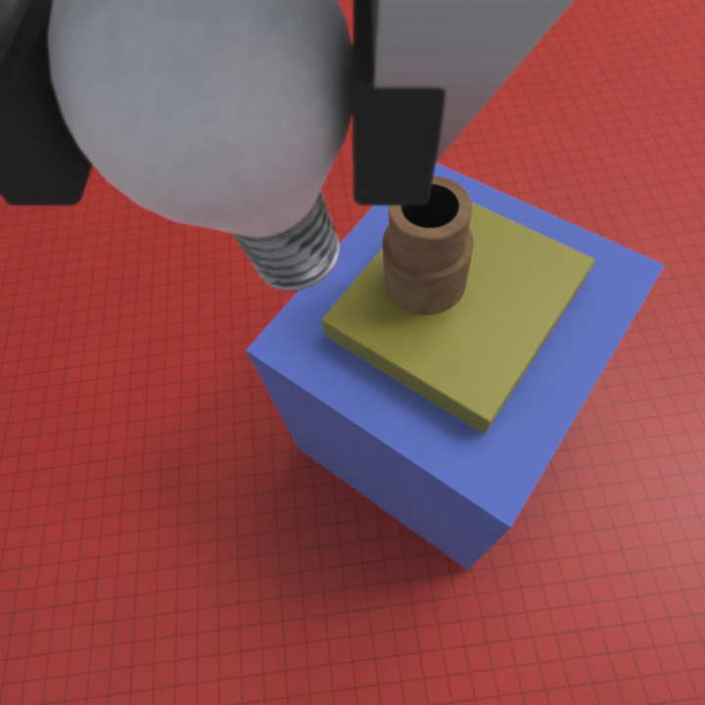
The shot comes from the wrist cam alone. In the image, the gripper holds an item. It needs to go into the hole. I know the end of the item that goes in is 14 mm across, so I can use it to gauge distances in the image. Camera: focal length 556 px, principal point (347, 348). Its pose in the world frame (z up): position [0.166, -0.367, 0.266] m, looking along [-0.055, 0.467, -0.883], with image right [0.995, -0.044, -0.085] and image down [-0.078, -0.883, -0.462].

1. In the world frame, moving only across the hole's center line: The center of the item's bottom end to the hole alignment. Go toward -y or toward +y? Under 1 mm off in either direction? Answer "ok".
+y
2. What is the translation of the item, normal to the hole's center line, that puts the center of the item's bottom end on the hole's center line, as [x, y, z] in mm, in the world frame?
[27.8, 46.8, 0.0]
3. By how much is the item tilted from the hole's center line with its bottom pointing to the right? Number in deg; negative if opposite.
7
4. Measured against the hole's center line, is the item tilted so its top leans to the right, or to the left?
Left
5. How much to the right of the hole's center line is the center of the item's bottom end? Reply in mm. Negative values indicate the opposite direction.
-26.2
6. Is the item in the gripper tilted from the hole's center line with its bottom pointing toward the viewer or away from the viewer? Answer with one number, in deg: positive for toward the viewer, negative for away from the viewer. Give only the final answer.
-1
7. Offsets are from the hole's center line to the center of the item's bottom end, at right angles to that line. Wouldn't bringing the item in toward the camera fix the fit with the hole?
No
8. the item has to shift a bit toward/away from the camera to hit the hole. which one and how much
away, 47.8 mm
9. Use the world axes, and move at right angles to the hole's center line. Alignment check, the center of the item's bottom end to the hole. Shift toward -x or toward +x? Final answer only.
+x
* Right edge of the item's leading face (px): (340, 249)
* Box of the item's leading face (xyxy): [257, 221, 340, 292]
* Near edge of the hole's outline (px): (432, 228)
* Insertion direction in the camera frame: [0.08, 0.46, 0.88]
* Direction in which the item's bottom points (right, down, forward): [0.21, 0.44, 0.87]
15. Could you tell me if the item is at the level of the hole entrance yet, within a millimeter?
No
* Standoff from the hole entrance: 44.2 mm
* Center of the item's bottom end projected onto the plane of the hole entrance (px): (330, 374)
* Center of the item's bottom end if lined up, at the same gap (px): (440, 47)
